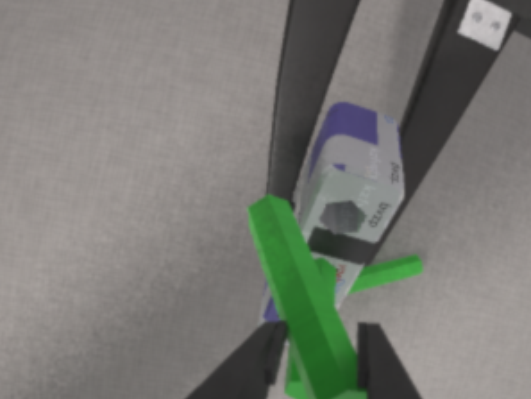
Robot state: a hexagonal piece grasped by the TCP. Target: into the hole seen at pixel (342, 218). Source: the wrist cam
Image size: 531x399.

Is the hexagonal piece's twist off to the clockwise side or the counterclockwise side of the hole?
counterclockwise
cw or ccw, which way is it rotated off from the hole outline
ccw
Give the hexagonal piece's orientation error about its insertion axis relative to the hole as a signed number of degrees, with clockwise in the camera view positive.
-15.0°
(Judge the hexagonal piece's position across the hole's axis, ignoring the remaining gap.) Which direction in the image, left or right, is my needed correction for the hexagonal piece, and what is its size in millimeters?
Right, 24 mm
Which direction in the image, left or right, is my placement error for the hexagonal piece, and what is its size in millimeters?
Left, 24 mm
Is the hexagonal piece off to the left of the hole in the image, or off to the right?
It's off to the left.
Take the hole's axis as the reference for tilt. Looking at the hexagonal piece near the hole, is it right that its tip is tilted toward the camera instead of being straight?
No
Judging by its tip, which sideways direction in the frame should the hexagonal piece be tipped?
Right
